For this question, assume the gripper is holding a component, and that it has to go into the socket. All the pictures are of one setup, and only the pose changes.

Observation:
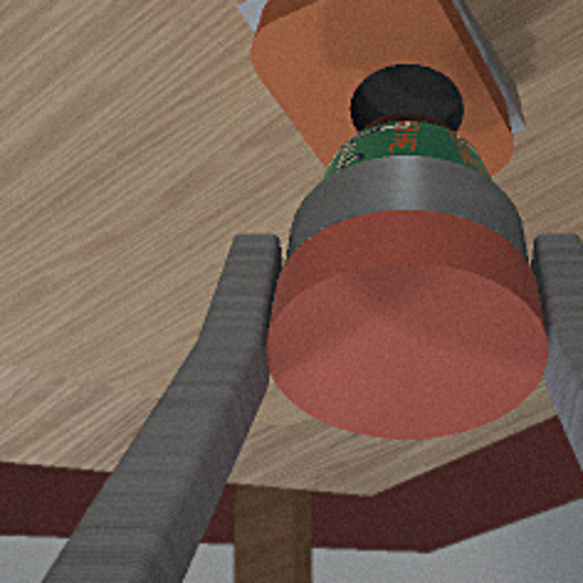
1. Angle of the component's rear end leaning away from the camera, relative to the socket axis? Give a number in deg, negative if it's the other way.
0
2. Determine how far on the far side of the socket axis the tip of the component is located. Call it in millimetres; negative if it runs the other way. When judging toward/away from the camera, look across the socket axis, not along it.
0.0

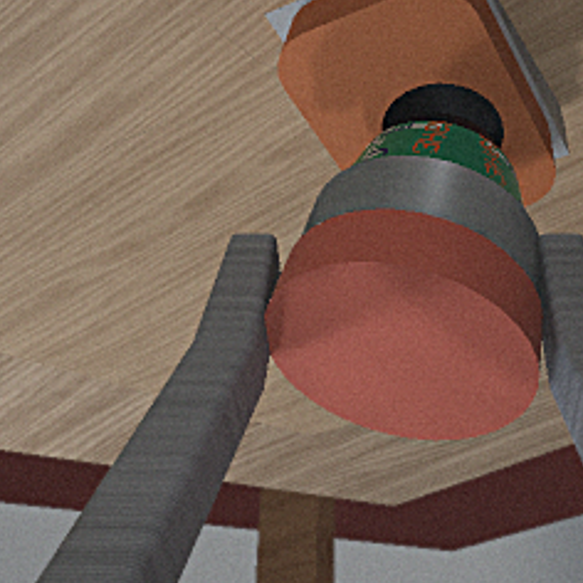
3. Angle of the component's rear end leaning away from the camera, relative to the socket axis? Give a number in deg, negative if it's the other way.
1
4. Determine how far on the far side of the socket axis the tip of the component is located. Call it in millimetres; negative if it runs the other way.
3.0

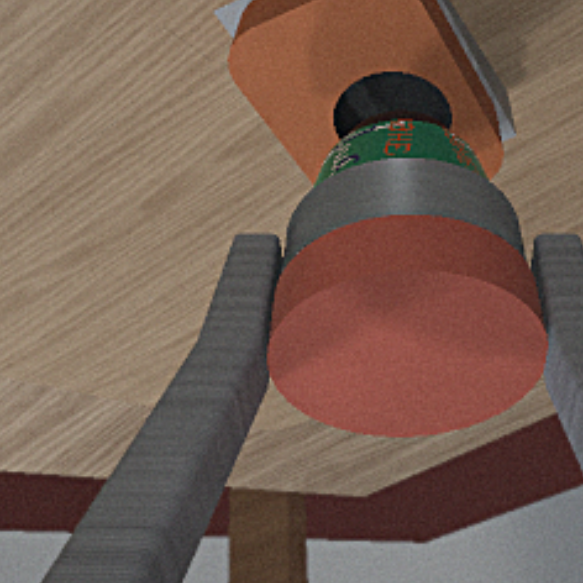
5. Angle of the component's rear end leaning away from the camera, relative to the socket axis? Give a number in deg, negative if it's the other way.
1
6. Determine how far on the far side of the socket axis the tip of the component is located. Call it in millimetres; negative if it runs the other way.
1.6

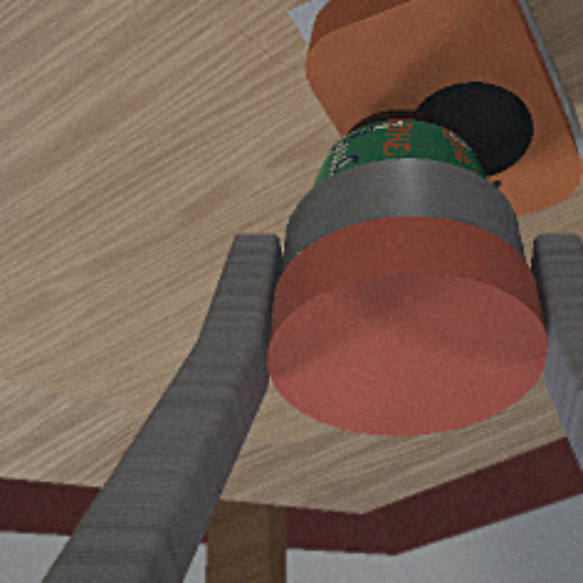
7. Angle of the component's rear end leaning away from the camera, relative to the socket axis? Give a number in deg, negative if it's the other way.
3
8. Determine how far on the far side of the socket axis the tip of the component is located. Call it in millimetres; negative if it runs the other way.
3.5

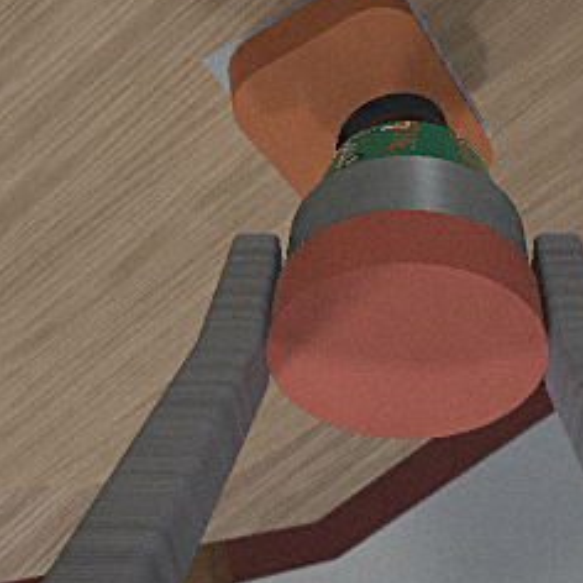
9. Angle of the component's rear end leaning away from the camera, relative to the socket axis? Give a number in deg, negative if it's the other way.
-4
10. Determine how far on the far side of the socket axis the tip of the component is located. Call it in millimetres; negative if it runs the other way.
-5.9
